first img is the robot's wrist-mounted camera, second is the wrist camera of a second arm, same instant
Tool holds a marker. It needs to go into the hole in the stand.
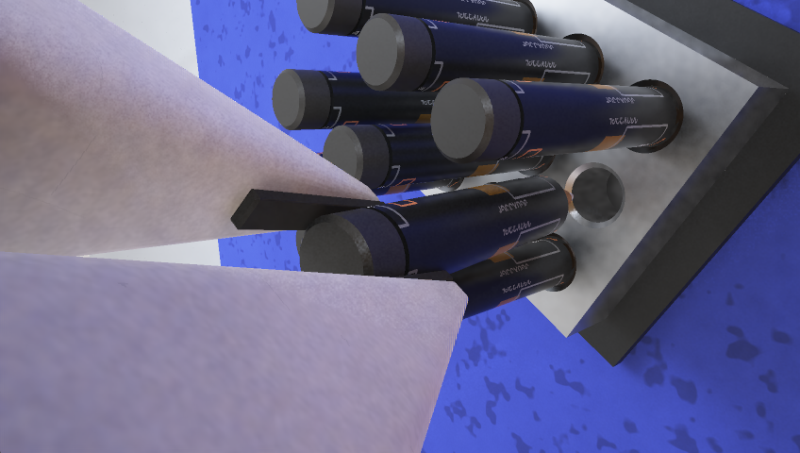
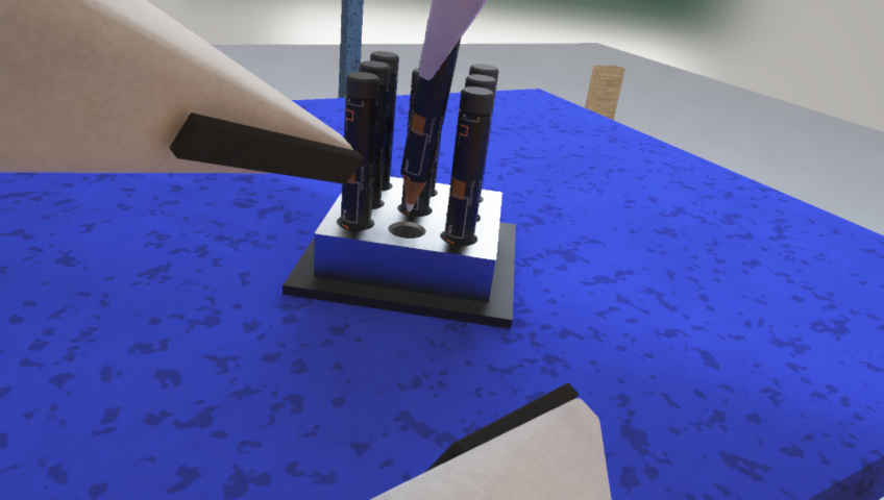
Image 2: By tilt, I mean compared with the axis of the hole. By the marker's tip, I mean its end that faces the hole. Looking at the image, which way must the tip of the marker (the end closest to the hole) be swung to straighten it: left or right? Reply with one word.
right
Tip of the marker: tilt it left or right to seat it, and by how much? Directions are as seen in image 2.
Right by 5°
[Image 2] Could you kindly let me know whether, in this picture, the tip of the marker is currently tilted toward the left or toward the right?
The tip is tilted toward the left.
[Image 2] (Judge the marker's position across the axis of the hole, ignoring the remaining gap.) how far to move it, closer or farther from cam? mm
closer, 1.6 mm
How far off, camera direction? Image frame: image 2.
1.6 mm too far from the camera.
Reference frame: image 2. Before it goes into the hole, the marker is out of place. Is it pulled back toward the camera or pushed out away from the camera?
Pushed out
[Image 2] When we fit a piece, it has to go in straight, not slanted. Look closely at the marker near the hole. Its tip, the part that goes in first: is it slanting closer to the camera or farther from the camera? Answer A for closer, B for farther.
B
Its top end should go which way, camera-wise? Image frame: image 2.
Away from the camera.
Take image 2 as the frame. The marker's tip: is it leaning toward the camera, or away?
away
